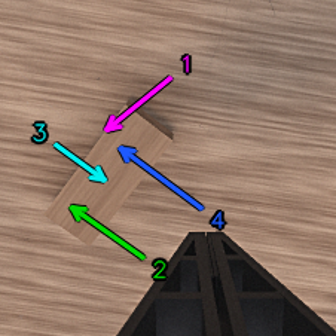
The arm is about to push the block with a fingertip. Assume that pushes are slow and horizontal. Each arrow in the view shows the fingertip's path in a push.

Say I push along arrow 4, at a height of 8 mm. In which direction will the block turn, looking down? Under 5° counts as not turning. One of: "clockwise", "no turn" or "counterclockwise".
counterclockwise
